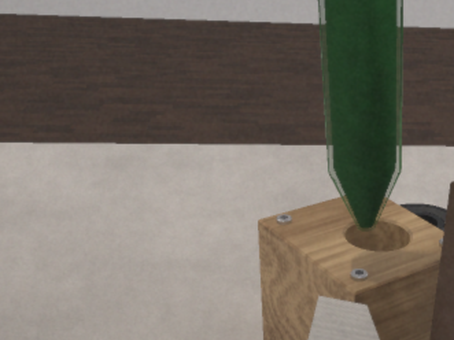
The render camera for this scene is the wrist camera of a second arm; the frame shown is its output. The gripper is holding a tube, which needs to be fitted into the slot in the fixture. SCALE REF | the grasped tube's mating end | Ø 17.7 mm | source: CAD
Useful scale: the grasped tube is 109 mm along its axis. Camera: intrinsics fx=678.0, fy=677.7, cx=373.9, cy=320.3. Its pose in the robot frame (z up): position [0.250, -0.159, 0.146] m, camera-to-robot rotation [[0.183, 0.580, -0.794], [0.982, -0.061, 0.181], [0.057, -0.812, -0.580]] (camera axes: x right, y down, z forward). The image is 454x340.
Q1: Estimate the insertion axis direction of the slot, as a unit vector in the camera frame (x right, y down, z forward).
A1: [-0.06, 0.81, 0.58]
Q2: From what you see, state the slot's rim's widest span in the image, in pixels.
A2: 66
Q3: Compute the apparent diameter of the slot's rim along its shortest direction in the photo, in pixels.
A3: 31
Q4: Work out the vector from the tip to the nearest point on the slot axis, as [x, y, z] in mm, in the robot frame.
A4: [-15.7, 6.7, 0.0]
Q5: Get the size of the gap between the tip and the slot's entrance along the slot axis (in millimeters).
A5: 10.6
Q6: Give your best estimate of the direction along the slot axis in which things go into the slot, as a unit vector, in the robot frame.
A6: [0.00, 0.00, -1.00]
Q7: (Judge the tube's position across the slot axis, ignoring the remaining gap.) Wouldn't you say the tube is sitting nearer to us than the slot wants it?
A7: Yes
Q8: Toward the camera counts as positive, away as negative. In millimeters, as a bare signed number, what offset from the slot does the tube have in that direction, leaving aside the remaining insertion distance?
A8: 16.7
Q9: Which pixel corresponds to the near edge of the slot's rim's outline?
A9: x=377, y=250
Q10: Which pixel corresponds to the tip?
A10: x=366, y=227
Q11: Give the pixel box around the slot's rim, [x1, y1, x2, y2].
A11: [345, 218, 410, 250]
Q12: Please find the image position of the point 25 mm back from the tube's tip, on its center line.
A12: x=363, y=133
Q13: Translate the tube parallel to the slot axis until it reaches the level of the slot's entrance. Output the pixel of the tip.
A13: x=364, y=263
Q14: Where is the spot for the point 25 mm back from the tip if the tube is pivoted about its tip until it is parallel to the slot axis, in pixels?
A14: x=371, y=132
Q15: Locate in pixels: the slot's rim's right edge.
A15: x=410, y=235
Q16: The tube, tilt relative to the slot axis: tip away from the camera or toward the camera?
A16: Away
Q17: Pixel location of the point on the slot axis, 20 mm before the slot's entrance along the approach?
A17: x=382, y=167
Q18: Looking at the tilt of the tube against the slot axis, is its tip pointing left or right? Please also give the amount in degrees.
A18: 4° right
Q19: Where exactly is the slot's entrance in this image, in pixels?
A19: x=377, y=233
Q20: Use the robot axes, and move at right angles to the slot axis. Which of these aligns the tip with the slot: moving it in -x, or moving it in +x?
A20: -x
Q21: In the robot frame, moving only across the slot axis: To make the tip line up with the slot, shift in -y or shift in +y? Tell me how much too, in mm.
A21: 6.7 mm +y
